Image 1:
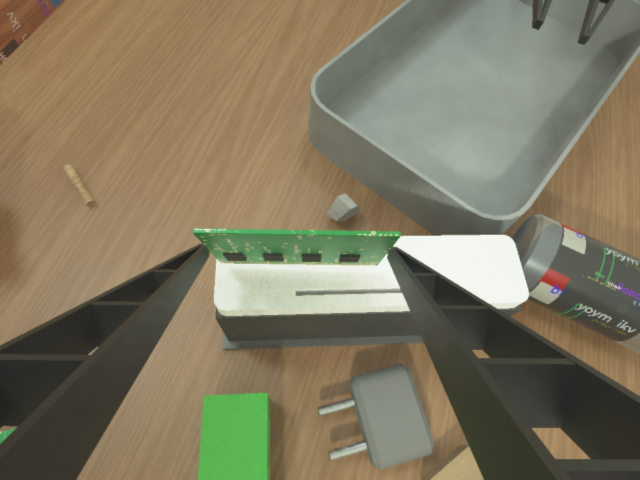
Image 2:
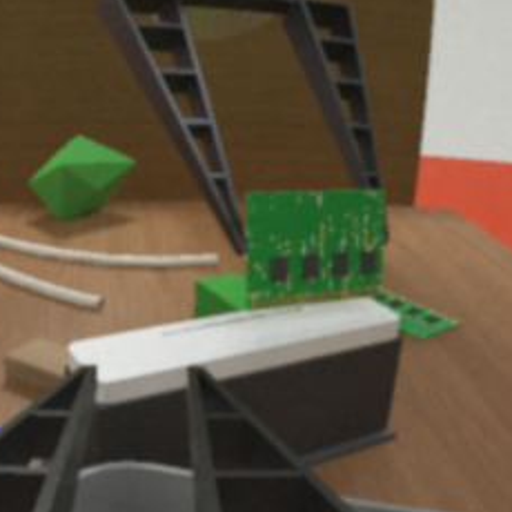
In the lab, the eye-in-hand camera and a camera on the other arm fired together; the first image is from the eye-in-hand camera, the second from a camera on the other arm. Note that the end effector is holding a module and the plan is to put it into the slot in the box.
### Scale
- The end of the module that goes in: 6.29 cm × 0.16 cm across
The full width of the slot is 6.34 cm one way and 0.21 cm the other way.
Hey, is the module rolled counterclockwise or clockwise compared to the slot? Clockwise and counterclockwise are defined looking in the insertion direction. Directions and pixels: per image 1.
clockwise
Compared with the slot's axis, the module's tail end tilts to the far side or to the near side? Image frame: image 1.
near side
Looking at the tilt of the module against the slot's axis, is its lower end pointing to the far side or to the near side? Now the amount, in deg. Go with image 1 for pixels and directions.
11 degrees to the far side
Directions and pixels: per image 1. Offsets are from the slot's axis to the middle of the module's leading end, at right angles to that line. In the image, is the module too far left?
Yes
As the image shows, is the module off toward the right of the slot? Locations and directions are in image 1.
No
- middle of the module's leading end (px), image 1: (299, 262)
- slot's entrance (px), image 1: (373, 290)
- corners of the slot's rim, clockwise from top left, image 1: (297, 290), (446, 286), (446, 291), (297, 295)
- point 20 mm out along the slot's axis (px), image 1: (383, 272)
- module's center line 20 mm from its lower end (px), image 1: (298, 250)
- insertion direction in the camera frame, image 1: [-0.07, 0.44, 0.89]
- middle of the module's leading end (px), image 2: (317, 302)
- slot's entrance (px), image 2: (236, 320)
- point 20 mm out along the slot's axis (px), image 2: (239, 271)
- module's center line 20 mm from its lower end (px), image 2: (318, 251)
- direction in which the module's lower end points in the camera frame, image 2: [0.02, 0.96, 0.27]
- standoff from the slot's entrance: 6 mm
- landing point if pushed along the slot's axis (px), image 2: (316, 318)
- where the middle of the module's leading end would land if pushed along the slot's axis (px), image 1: (299, 268)
